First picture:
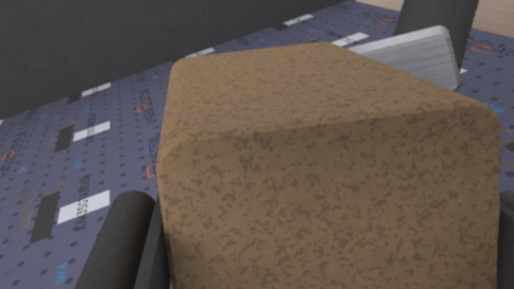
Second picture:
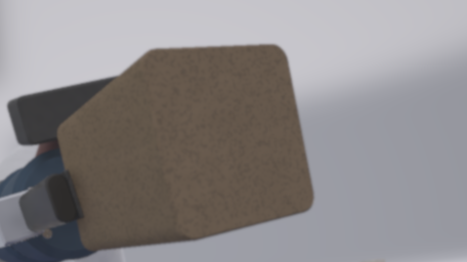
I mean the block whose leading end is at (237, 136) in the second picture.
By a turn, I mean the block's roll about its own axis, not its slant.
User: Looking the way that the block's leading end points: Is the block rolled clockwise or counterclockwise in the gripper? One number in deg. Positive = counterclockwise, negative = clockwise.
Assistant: 6.2

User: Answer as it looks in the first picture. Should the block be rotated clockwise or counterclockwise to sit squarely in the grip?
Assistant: clockwise
